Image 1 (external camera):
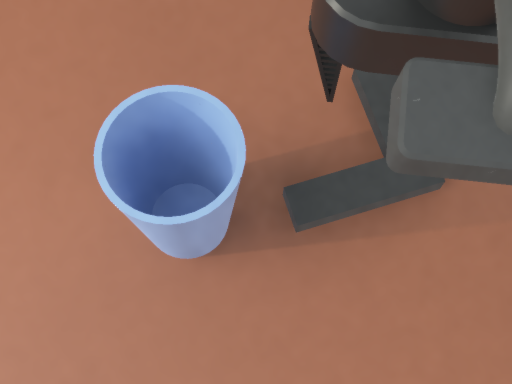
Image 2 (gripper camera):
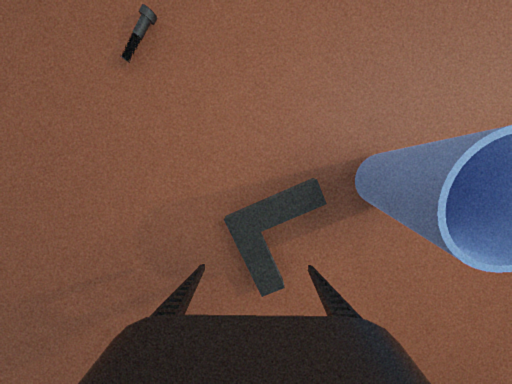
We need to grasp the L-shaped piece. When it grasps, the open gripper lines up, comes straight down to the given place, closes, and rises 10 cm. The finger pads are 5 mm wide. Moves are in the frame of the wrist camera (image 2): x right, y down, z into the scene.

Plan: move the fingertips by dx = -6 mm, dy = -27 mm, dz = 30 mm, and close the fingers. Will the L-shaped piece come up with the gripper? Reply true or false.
true

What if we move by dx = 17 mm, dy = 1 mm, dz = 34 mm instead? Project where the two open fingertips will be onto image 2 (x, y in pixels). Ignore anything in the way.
(230, 255) and (315, 256)

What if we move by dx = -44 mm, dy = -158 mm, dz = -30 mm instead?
(125, 43) and (251, 43)

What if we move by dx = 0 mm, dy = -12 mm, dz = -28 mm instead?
(193, 264) and (319, 265)

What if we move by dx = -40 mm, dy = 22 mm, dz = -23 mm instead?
(138, 311) and (258, 312)
